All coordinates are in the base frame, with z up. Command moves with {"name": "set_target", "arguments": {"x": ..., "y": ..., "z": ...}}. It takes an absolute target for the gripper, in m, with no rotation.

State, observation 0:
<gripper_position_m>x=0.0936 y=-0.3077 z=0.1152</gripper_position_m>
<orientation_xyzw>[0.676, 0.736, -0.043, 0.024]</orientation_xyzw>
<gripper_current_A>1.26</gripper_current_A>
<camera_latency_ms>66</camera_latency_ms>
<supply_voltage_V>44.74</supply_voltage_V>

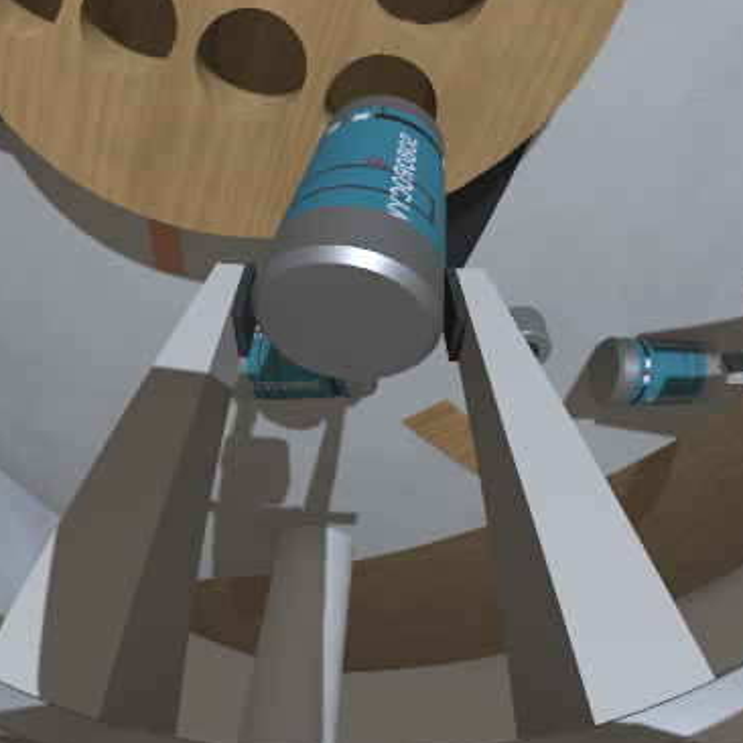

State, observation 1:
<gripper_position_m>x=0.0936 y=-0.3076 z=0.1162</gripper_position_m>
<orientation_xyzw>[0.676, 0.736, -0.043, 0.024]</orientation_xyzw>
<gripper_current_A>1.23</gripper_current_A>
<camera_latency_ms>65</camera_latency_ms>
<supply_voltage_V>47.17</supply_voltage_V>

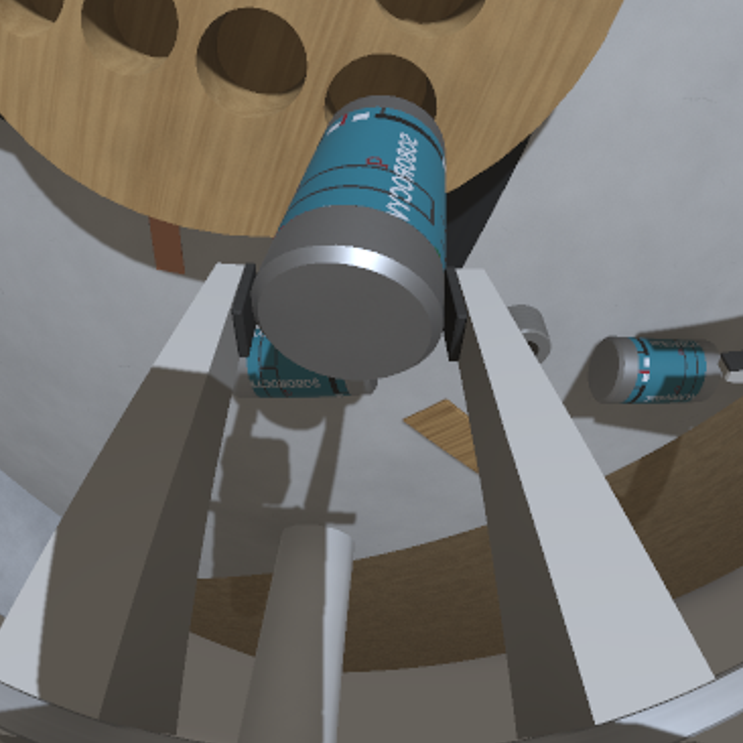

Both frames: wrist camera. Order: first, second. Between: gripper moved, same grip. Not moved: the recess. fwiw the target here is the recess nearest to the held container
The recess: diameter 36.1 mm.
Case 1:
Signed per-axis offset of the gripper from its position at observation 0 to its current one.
x=0.0000 y=0.0001 z=0.0010
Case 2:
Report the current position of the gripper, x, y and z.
x=0.0936 y=-0.3076 z=0.1162
